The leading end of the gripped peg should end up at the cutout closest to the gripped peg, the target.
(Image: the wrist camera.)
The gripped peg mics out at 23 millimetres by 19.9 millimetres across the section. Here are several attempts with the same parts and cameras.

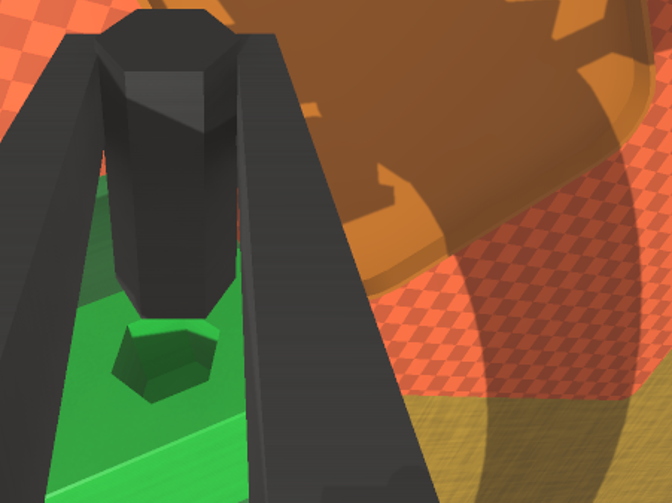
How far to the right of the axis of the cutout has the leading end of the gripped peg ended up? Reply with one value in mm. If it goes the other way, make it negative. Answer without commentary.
6.0
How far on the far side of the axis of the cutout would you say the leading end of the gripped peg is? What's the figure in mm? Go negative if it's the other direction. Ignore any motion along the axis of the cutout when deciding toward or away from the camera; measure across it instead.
0.0
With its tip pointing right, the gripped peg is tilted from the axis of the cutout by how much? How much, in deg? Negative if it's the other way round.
-10

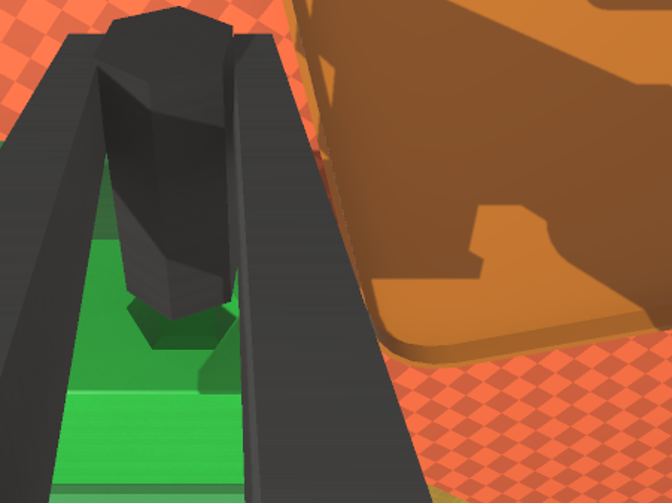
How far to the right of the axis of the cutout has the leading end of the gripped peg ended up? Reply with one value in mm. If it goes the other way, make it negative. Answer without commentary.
0.0
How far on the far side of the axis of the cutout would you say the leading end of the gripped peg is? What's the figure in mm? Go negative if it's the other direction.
0.1
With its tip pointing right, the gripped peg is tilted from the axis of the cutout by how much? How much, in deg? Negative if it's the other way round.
2

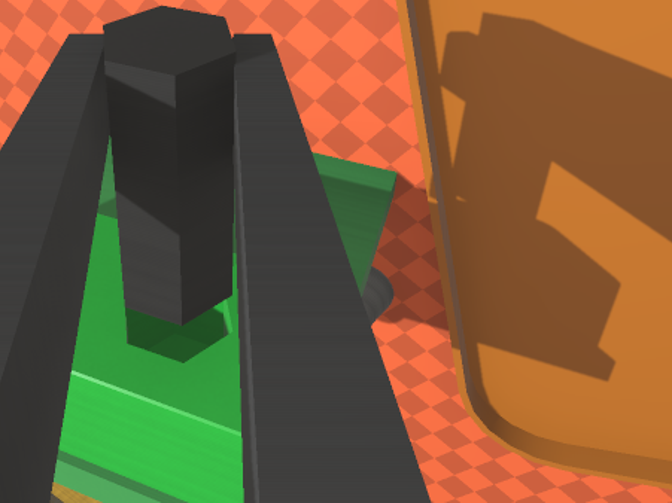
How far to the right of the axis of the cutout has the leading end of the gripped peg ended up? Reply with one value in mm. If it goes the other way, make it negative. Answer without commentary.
0.0
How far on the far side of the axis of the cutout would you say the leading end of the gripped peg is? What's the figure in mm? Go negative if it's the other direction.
0.0
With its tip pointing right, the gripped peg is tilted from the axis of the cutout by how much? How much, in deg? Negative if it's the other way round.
0

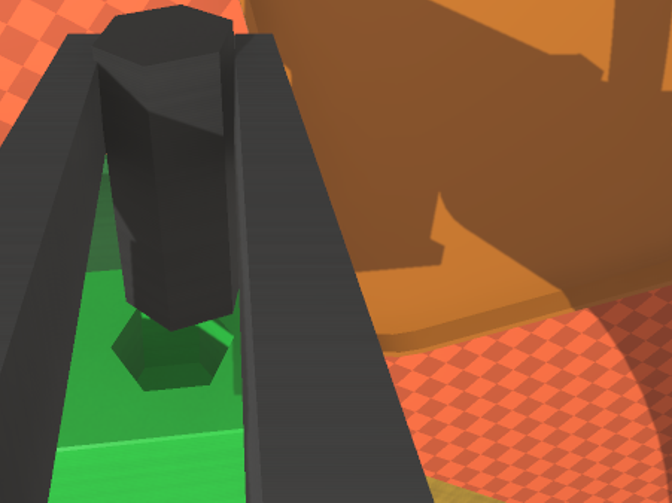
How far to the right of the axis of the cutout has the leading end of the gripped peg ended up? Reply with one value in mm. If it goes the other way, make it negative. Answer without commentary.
2.8
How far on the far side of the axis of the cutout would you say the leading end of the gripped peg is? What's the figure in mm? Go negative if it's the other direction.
4.6
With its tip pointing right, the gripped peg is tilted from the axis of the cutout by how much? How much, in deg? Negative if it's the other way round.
3

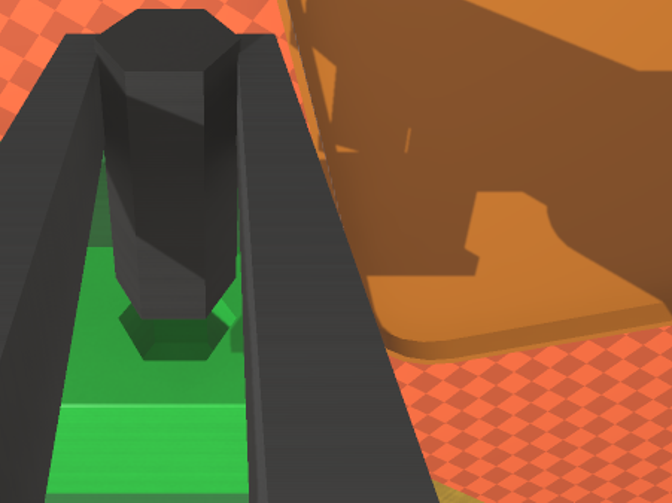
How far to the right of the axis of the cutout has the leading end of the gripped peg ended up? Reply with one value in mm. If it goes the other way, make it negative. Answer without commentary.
0.0
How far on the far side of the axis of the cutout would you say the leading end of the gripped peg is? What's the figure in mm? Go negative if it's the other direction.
0.0
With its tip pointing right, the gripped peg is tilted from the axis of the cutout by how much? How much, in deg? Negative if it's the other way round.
0

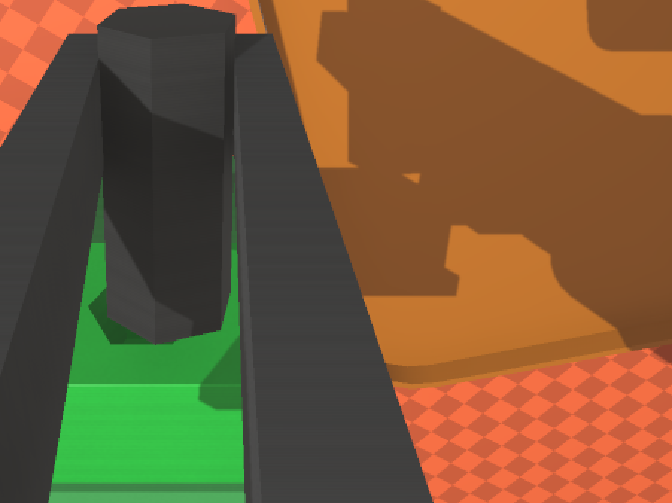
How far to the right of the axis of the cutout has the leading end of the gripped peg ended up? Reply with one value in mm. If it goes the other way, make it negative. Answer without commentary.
4.7
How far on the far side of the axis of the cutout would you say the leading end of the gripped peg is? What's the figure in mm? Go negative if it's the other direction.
-14.1
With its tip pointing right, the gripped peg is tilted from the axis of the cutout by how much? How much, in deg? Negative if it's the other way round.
-1

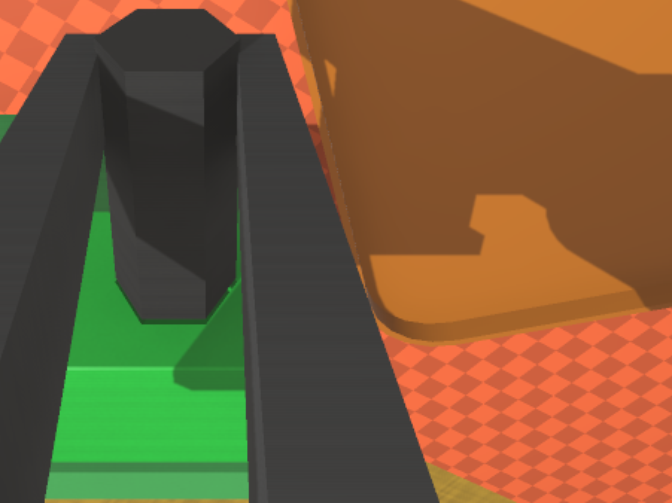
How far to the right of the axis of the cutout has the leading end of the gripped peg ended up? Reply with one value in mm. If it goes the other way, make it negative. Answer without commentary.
0.0
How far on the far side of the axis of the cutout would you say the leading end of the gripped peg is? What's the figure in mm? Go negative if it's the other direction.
0.0
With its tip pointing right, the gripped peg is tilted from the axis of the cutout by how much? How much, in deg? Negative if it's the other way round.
0

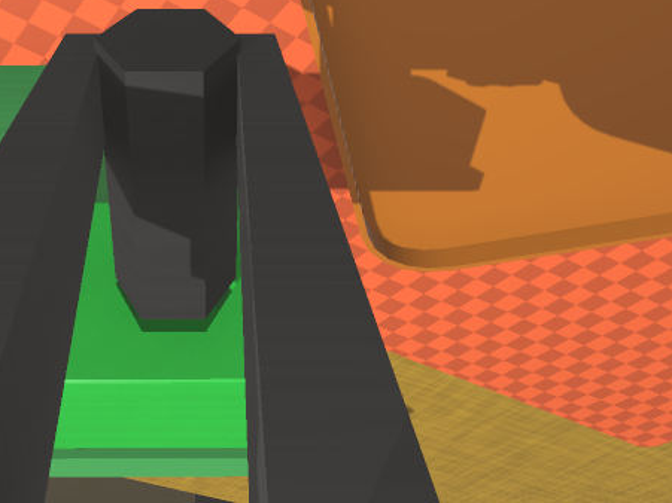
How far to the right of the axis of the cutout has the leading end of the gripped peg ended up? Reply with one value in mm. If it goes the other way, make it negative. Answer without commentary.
0.0
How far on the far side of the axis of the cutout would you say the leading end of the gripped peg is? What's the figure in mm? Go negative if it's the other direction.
0.0
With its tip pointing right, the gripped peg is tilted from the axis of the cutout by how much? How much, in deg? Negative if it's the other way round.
-1
